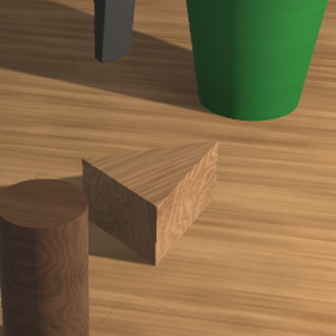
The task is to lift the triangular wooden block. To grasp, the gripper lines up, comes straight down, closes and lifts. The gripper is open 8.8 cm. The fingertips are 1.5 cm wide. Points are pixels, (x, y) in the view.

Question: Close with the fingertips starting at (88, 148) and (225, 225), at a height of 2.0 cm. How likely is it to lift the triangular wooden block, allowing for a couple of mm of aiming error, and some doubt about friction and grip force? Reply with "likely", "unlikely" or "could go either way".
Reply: likely
